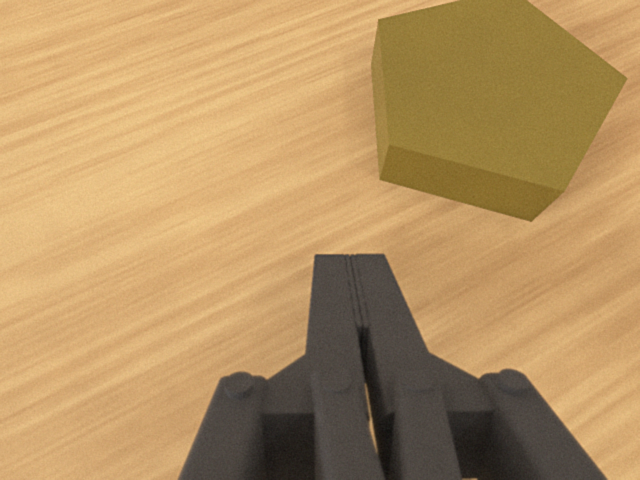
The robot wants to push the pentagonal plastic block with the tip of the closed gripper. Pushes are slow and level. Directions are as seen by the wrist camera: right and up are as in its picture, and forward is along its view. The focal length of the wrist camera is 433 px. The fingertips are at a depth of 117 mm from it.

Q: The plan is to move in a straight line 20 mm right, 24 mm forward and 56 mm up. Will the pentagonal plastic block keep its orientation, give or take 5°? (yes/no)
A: no

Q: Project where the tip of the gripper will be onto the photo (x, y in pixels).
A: [403, 99]

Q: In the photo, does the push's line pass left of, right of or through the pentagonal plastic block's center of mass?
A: Left of it

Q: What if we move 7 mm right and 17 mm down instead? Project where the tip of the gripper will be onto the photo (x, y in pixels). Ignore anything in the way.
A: [373, 343]

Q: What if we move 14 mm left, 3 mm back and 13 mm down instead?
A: [296, 327]

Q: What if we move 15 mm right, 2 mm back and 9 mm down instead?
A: [403, 314]

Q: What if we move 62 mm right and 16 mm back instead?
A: [619, 285]

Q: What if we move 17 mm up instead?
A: [348, 215]
